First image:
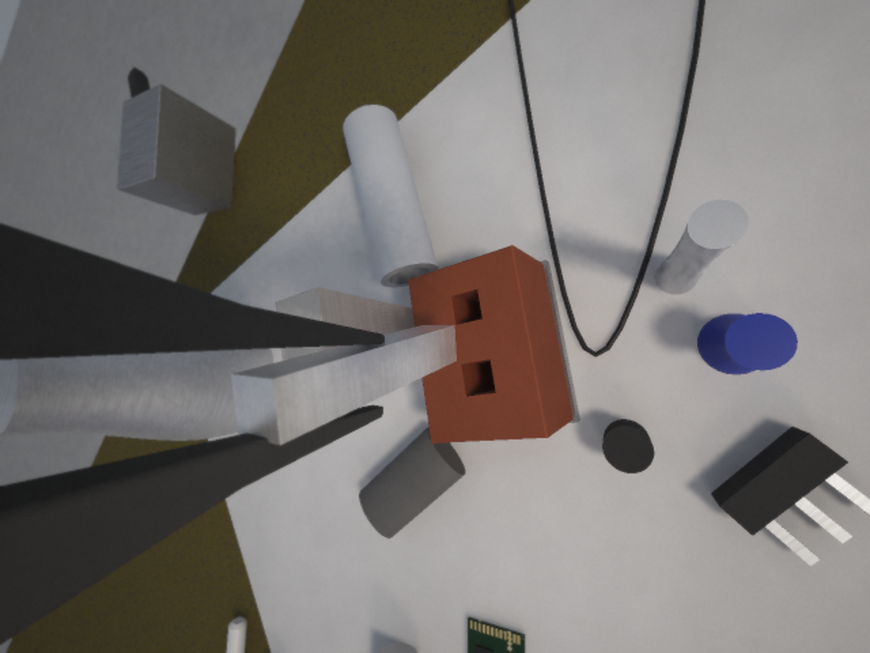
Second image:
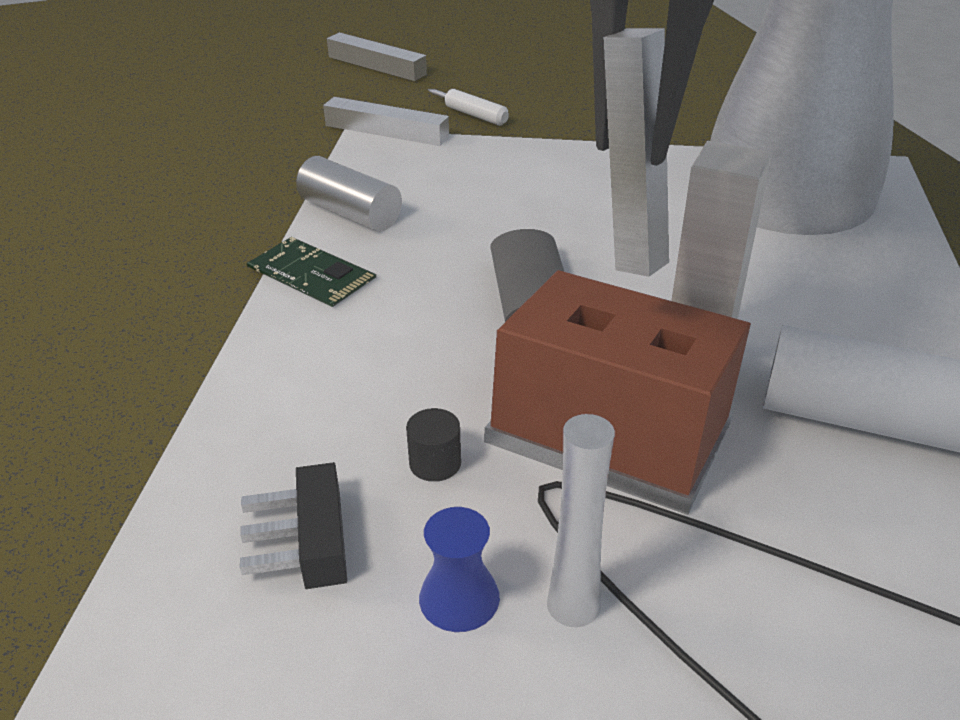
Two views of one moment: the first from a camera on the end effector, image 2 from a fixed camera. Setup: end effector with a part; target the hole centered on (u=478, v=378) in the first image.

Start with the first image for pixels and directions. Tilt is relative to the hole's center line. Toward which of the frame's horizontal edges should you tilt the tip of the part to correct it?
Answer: Toward the bottom edge
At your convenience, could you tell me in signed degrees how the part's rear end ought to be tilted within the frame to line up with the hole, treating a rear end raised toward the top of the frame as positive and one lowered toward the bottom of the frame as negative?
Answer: +10°
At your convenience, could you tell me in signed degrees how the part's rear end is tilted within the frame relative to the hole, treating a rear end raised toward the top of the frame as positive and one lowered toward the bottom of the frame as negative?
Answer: -10°
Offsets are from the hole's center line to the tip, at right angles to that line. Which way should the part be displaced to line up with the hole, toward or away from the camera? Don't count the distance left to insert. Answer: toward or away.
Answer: toward
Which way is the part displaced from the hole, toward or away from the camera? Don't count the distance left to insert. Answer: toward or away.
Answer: away
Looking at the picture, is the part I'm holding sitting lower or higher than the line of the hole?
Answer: higher
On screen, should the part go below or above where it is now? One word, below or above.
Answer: below
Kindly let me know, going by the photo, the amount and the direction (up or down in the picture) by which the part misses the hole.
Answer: Up, 13 mm
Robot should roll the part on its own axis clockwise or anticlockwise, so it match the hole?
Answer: anticlockwise
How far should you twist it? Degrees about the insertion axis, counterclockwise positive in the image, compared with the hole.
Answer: +12
